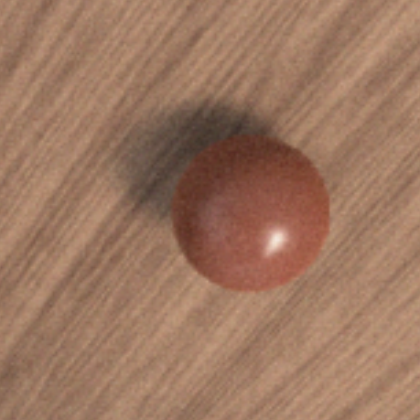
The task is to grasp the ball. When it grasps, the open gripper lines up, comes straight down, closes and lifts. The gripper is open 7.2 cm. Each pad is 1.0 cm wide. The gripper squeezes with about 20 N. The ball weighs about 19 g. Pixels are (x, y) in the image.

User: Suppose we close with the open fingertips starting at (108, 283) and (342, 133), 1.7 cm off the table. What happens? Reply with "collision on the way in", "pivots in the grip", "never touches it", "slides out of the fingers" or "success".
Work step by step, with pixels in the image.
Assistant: Way in: clear.
The fingers overlap it by 2.2 cm from their tips.
Width at the pads: 3.8 cm
Once gripped, the pads press on it head-on.
Weight: about 19 g
Center of mass: (250, 213), 0.4 cm horizontally from the middle of where it's gripped
The pads can hold that.
Answer: success
